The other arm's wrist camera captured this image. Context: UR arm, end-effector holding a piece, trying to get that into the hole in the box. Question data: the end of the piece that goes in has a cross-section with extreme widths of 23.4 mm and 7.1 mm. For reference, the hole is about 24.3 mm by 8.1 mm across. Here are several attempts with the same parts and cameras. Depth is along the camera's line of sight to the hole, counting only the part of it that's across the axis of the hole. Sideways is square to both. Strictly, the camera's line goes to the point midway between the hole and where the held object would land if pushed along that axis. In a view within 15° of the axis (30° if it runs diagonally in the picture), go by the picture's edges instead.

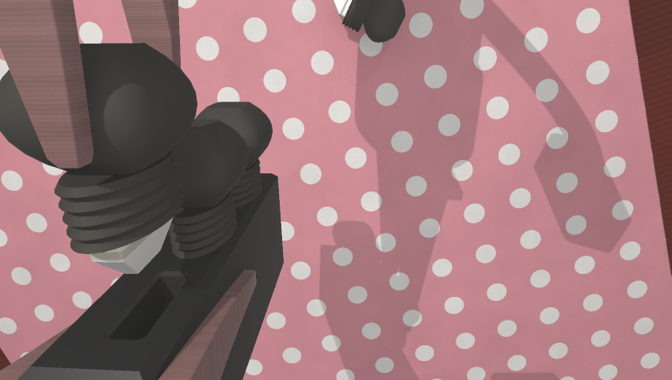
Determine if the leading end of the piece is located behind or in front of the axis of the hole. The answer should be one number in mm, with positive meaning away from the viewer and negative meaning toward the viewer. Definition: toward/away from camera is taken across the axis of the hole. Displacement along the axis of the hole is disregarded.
0
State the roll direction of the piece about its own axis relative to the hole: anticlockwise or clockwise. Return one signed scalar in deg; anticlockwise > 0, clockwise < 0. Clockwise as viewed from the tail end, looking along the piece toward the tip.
0
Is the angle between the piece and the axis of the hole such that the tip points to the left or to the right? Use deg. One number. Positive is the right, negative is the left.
0
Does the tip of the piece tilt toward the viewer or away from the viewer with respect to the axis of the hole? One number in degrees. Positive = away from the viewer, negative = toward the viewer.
0
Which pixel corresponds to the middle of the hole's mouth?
(152, 301)
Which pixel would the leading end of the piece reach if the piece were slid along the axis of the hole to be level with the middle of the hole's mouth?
(152, 301)
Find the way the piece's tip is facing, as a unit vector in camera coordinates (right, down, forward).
[0.01, 0.93, 0.36]

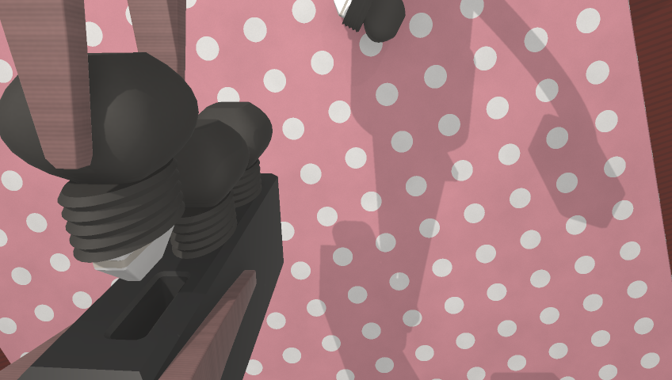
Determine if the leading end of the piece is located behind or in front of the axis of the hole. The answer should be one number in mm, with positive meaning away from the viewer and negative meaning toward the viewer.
0
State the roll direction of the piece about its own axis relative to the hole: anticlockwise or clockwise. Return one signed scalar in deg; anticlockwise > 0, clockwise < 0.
0
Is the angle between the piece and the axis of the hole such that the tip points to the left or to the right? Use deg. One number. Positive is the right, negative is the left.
0
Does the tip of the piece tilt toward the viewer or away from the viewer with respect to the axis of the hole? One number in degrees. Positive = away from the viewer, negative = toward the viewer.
0
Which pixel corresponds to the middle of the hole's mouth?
(152, 301)
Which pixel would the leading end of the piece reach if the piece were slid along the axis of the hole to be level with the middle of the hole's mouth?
(152, 301)
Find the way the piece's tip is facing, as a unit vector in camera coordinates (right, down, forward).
[0.01, 0.93, 0.36]

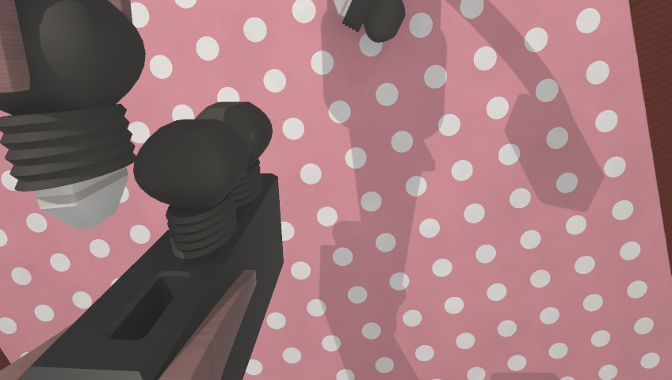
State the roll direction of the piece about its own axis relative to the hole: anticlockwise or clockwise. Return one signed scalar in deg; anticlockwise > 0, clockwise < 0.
8
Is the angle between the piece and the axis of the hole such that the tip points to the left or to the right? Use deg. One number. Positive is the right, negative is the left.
1
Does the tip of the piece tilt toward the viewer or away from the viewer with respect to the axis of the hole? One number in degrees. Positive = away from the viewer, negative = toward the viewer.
-7
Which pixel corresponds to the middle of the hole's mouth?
(152, 301)
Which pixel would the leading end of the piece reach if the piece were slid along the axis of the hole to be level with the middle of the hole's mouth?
(120, 304)
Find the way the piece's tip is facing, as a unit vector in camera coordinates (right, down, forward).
[0.08, 0.96, 0.28]

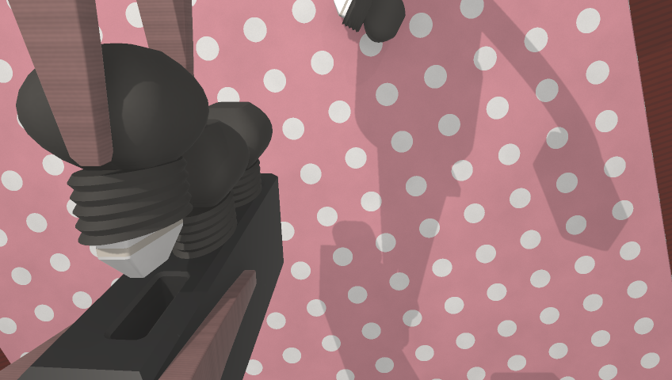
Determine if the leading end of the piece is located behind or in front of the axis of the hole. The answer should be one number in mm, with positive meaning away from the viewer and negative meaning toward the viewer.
-3
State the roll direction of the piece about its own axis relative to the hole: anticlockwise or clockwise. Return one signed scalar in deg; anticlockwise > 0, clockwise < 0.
-1
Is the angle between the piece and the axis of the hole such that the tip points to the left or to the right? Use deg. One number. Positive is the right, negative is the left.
-3
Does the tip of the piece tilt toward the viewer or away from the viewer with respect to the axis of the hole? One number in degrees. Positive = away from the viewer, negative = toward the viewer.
-9
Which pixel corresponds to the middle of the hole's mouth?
(152, 301)
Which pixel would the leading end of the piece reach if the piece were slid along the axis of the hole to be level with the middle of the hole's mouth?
(158, 305)
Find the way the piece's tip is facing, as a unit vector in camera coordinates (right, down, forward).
[0.04, 0.98, 0.21]

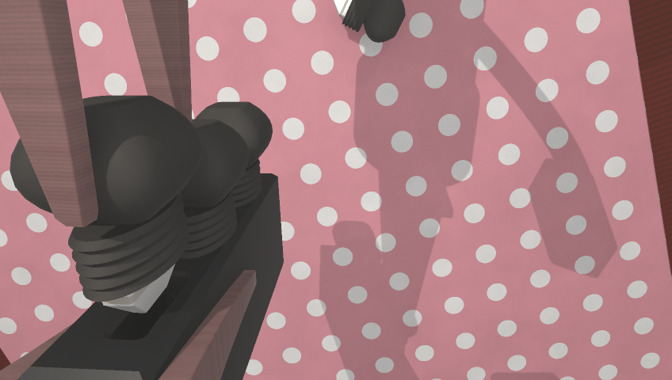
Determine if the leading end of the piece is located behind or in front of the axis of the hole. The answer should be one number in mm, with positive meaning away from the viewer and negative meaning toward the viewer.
0
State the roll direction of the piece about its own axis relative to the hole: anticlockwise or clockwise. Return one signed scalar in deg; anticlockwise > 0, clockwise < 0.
0
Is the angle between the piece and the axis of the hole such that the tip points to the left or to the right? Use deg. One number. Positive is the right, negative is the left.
0
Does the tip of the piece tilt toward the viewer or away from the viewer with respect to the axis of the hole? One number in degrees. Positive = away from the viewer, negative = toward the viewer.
0
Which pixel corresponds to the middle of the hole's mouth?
(152, 301)
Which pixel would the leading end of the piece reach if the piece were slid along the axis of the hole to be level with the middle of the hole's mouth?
(151, 300)
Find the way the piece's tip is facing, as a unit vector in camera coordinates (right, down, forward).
[0.01, 0.93, 0.37]

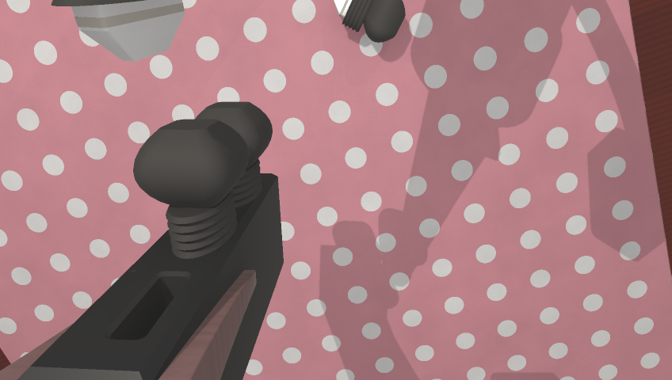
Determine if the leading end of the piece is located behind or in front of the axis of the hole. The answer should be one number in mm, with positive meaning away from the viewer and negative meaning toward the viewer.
7
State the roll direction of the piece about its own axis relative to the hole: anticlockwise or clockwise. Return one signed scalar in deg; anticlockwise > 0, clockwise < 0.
-15
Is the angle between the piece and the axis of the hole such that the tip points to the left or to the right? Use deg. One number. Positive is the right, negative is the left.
5
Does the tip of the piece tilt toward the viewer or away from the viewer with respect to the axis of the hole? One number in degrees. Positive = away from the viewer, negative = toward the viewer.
9
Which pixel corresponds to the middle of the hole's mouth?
(152, 301)
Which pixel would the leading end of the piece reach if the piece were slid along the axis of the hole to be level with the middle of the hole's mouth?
(185, 276)
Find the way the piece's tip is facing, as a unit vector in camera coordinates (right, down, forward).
[0.01, 0.85, 0.53]

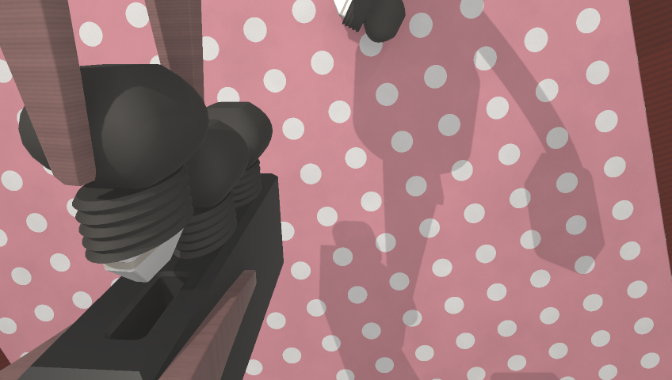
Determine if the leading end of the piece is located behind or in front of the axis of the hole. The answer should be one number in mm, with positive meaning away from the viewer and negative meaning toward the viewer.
2
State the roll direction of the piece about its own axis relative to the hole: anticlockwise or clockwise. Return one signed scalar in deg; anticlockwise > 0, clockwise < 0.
-3
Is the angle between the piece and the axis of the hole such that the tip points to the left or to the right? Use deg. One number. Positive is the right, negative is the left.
-1
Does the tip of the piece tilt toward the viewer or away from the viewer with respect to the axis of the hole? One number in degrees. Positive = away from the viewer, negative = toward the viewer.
0
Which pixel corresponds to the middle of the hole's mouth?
(152, 301)
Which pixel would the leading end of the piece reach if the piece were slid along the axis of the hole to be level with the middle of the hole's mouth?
(158, 293)
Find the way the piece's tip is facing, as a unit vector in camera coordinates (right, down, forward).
[0.00, 0.94, 0.35]

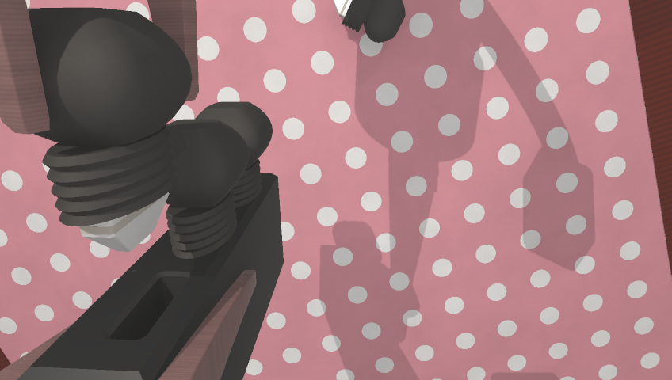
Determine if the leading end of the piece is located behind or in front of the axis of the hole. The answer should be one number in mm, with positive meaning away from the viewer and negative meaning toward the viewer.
0
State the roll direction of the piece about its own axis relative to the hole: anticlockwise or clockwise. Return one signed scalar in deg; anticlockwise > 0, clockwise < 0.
-1
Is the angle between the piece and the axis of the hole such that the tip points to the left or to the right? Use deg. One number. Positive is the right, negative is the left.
0
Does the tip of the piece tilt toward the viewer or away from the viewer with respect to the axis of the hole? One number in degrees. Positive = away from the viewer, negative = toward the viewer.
0
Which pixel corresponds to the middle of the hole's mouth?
(152, 301)
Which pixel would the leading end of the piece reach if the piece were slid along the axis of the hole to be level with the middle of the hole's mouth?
(150, 301)
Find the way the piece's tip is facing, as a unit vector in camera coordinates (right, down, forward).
[0.01, 0.93, 0.36]
